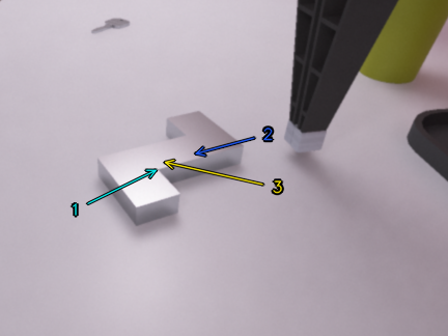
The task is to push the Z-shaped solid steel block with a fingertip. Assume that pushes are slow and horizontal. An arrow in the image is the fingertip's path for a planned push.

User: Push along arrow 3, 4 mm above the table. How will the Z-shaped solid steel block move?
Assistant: It slides, and turns counterclockwise by about 20° (seen from above).
